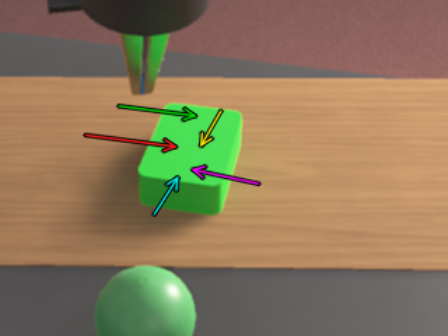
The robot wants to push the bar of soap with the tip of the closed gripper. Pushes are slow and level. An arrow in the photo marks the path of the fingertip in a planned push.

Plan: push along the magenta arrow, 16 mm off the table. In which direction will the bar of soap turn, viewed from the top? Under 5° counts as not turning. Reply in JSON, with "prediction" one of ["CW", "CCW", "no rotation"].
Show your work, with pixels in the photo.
The push goes from [258, 183] to [193, 169].
In the photo, it goes mostly left.
The center of mass is at [192, 156].
The push's line passes below the center of mass.
Pushing left, below the center of mass, turns it clockwise.
Answer: {"prediction": "CW"}
